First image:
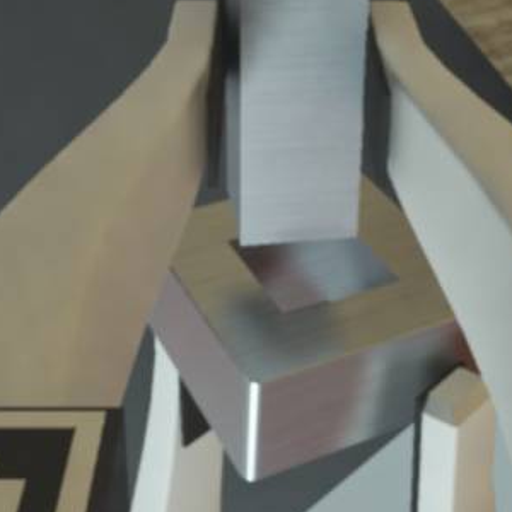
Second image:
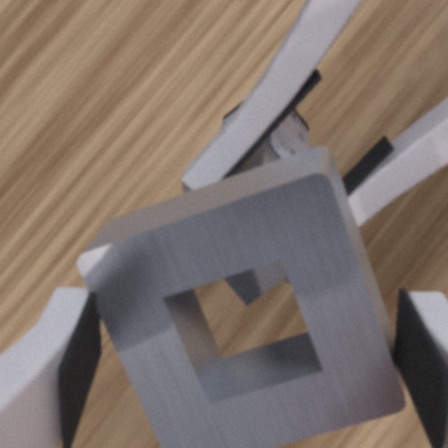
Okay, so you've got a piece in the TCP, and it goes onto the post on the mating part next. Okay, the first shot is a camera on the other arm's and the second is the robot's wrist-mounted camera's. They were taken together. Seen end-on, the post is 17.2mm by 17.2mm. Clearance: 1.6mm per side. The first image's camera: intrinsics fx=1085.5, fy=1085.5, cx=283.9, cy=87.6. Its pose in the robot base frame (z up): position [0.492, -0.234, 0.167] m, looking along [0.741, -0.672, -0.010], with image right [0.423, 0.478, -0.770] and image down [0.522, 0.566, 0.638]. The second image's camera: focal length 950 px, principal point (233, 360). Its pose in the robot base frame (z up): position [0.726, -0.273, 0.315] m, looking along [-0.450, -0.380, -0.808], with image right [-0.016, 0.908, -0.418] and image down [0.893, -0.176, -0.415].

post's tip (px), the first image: (289, 211)
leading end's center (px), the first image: (311, 260)
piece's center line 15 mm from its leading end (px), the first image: (306, 333)
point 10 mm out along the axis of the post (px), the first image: (288, 266)
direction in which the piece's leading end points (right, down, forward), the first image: [0.05, -0.88, -0.46]
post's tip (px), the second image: (253, 246)
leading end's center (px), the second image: (254, 293)
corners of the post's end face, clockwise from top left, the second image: (190, 239), (261, 183), (317, 253), (246, 306)
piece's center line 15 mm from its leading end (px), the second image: (245, 325)
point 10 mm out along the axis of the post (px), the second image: (252, 263)
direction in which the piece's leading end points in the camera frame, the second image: [0.11, -0.43, 0.90]
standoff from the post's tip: 11.2 mm
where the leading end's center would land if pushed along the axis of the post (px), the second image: (255, 273)
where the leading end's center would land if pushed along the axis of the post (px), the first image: (313, 199)

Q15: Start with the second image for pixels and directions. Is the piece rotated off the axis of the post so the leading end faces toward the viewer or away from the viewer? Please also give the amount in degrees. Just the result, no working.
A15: toward, 2°

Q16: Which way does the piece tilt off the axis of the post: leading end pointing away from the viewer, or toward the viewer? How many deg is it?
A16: toward, 2°

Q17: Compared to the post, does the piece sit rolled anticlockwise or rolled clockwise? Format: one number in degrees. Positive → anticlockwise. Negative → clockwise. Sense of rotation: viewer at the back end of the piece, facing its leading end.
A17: -18

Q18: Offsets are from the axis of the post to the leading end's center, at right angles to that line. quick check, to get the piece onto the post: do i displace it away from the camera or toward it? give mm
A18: toward the camera, 5.2 mm

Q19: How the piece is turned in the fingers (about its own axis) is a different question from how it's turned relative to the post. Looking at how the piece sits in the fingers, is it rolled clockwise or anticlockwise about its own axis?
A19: anticlockwise

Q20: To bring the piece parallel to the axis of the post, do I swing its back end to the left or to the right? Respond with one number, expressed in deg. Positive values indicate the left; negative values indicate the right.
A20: -3

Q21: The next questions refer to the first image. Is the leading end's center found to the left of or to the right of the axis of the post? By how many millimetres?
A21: right, 3.7 mm

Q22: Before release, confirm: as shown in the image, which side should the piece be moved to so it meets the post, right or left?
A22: Left
